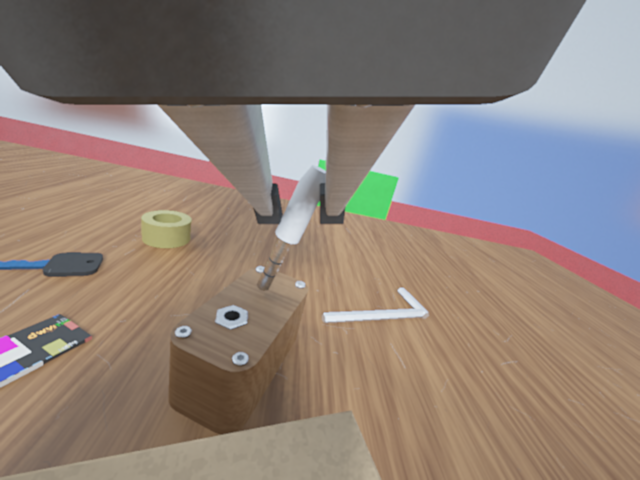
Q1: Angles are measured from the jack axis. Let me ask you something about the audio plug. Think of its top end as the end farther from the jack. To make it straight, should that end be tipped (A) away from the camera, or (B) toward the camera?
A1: A

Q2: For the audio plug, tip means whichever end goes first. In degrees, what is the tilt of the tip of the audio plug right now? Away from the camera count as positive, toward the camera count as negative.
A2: +4°

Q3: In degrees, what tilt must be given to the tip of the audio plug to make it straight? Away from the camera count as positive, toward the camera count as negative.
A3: -4°

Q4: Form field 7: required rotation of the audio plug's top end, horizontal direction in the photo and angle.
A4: Left, 13°

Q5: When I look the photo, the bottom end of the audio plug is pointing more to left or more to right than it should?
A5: left

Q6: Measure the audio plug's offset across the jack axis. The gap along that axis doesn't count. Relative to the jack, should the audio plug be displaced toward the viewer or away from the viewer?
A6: Toward the viewer

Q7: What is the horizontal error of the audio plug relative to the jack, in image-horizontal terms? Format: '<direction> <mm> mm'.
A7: right 11.0 mm

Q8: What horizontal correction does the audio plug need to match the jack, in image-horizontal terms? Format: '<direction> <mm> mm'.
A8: left 11.0 mm

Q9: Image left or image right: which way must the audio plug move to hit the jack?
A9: Image left
